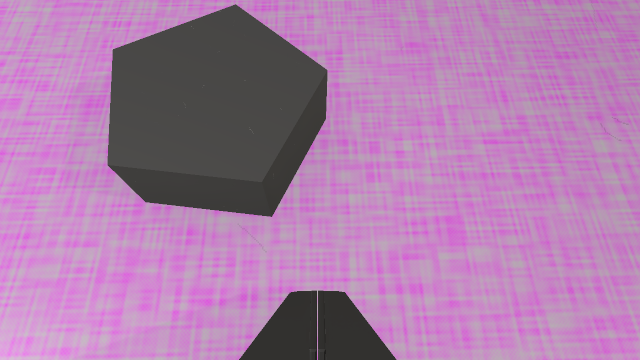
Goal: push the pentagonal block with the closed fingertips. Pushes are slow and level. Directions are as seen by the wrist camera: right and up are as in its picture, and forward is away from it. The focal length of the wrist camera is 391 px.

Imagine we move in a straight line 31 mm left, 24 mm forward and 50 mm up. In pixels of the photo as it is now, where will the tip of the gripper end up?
(232, 139)

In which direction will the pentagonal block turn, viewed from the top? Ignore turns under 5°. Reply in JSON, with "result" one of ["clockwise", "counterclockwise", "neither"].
{"result": "neither"}

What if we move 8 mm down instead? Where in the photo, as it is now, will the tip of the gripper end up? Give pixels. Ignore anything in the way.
(317, 322)

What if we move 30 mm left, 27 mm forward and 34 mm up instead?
(236, 184)
